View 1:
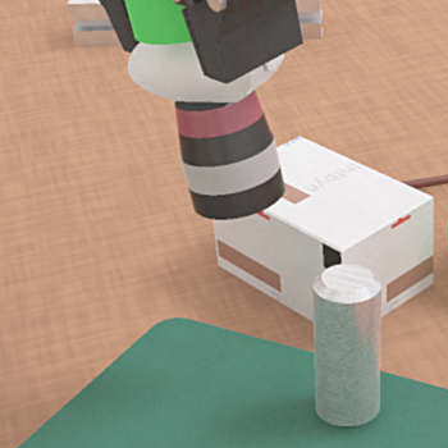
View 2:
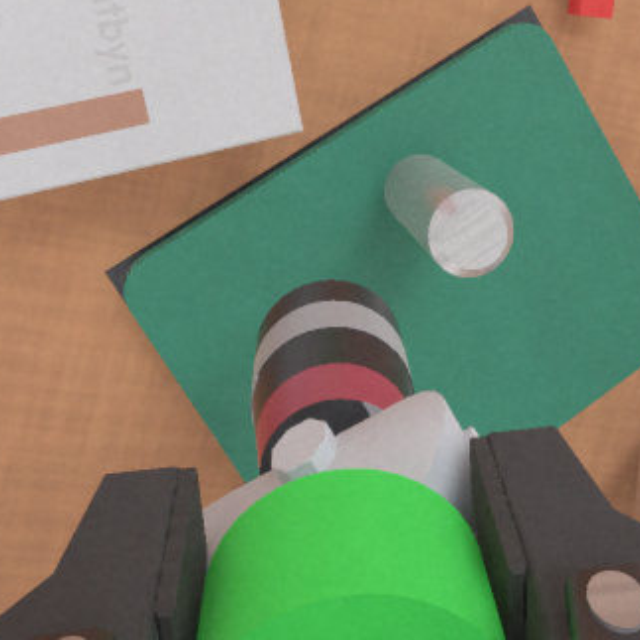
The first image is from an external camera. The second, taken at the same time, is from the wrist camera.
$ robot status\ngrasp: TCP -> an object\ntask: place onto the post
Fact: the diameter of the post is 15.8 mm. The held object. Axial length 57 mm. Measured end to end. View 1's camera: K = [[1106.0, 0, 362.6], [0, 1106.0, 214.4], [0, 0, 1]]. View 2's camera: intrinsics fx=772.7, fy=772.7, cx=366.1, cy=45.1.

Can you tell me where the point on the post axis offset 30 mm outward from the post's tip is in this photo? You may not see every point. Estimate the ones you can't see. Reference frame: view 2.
(549, 298)
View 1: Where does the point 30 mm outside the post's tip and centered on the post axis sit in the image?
(346, 158)
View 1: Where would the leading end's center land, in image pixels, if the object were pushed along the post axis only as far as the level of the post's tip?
(242, 242)
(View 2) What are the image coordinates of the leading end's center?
(329, 346)
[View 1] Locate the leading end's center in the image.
(239, 198)
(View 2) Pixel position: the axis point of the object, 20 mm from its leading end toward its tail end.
(335, 434)
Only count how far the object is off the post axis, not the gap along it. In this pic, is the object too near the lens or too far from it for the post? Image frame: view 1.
Too far
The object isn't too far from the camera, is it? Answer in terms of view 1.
Yes, it is.
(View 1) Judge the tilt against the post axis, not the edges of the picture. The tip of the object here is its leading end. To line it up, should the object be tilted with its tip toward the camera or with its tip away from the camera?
Tilt it 2° with its tip away from the camera.
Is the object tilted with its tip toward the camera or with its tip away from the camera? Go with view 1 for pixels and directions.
It's tilted 2° with its tip toward the camera.
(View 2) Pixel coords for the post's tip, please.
(475, 236)
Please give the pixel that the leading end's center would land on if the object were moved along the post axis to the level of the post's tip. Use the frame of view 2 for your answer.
(318, 316)
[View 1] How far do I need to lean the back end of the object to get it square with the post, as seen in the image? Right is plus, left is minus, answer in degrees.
10°
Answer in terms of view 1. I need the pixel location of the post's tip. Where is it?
(347, 277)
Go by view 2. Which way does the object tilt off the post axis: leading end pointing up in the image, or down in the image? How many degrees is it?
8° up
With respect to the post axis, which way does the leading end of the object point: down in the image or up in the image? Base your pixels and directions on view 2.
up
